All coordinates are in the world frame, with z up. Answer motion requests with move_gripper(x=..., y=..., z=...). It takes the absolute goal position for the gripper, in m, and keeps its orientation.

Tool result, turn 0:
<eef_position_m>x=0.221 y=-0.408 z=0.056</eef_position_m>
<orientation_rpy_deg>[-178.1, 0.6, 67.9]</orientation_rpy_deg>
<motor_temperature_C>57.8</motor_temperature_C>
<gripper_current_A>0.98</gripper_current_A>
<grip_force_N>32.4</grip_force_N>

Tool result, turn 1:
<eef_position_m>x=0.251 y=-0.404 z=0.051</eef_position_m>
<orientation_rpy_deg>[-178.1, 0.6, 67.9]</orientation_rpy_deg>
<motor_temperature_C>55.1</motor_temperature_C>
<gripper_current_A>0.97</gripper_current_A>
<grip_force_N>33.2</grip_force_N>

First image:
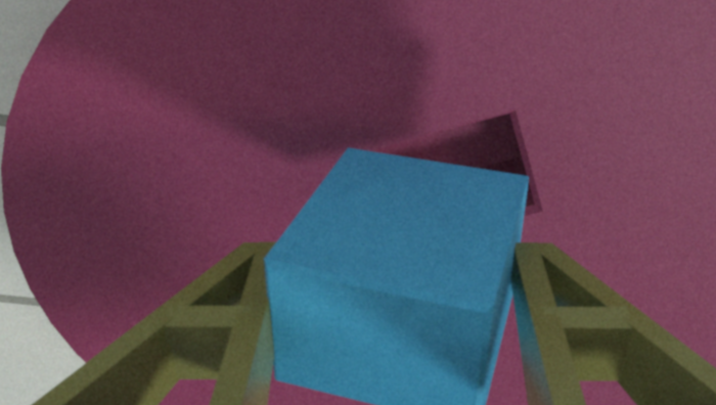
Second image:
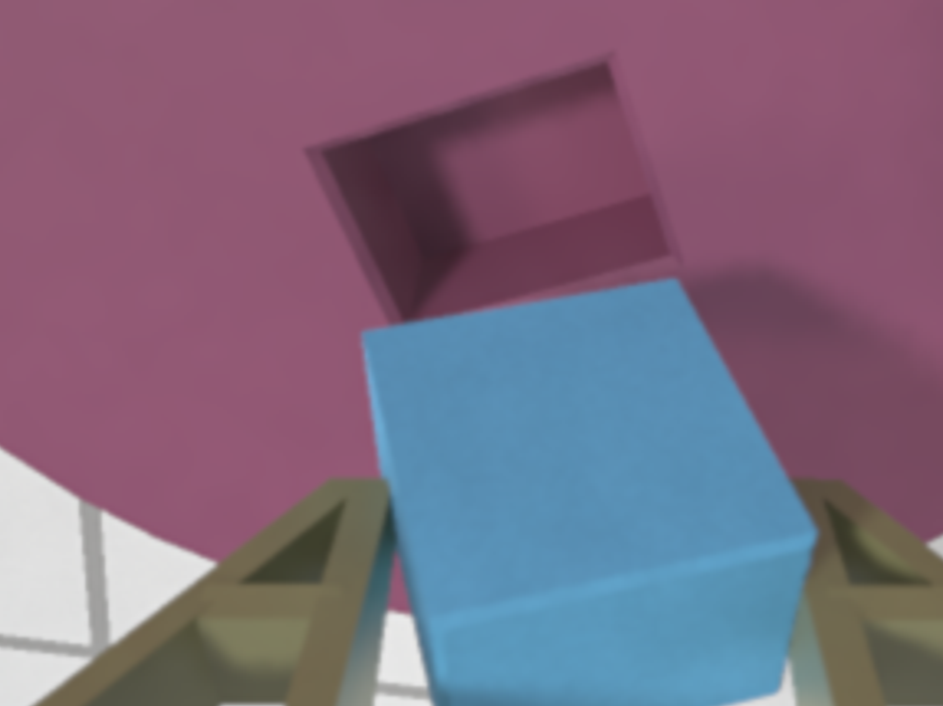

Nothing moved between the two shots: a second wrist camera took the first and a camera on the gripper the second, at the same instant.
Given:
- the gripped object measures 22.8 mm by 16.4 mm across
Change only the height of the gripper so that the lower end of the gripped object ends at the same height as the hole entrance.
move_gripper(x=0.251, y=-0.404, z=0.036)
